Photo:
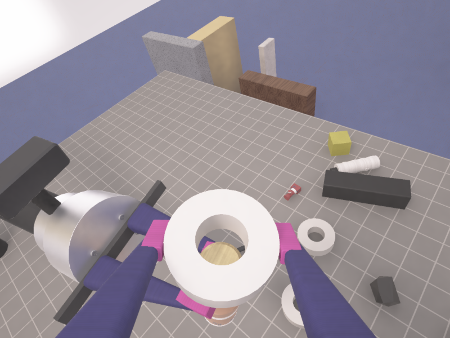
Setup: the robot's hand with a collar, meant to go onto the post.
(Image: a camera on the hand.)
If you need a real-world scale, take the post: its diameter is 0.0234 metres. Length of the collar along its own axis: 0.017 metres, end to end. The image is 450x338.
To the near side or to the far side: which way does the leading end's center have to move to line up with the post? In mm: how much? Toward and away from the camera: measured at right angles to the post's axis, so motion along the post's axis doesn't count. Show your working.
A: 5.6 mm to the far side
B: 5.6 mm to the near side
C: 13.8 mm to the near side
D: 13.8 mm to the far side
Leading end at [221, 251], post at [220, 262]
Gap along the axis ≈ 1.3 mm
Pushed straight on, it lands at [221, 252]
Its miss has a component of 10.9 px to the far side
Scale that way ≈ 1.95 px/mm
Offset = 10.9 / 1.95 = 5.6 mm
Answer: B

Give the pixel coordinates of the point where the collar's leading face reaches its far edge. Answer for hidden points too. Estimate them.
[222, 205]

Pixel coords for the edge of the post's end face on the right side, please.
[239, 263]

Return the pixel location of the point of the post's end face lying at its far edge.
[221, 244]

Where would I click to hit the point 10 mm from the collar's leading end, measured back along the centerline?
[221, 244]

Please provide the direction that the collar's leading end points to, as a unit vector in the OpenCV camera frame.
[-0.02, 0.57, 0.82]

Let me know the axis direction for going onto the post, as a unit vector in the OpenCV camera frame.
[-0.02, 0.57, 0.82]

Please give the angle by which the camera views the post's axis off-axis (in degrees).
17°
